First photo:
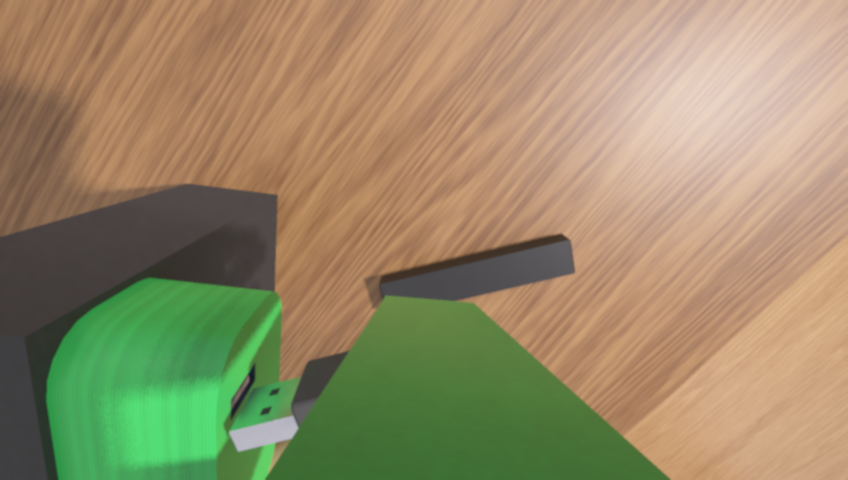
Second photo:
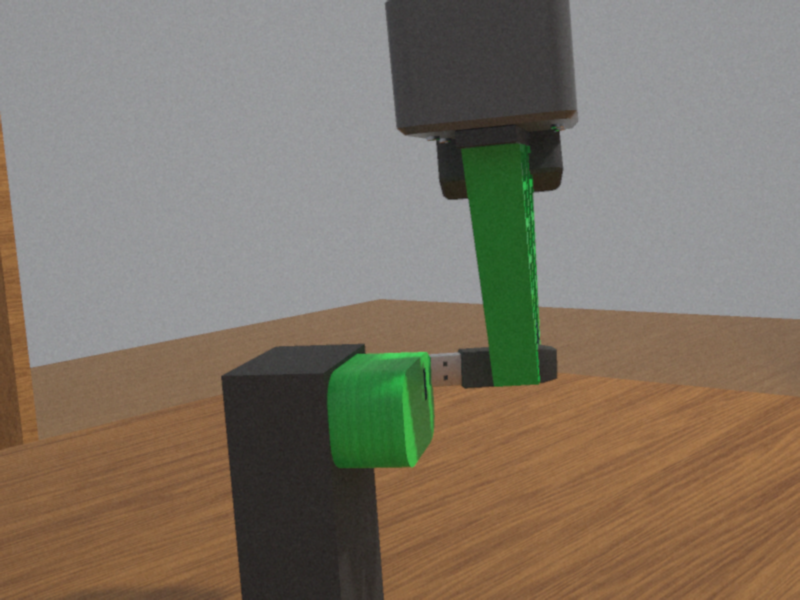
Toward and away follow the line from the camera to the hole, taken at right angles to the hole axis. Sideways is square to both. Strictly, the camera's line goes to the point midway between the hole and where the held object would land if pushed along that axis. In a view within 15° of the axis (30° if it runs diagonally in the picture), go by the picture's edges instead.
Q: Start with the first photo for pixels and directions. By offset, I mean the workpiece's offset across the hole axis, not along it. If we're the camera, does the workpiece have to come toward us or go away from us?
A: away from us

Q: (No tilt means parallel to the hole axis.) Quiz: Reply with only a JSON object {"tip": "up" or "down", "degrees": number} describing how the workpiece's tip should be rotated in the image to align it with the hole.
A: {"tip": "up", "degrees": 17}

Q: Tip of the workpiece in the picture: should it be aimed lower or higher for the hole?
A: higher

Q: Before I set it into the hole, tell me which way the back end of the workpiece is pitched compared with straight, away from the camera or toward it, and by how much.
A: Toward the camera by 13°

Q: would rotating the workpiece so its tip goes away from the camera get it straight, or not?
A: no

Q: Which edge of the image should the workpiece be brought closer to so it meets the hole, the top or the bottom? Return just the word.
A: top
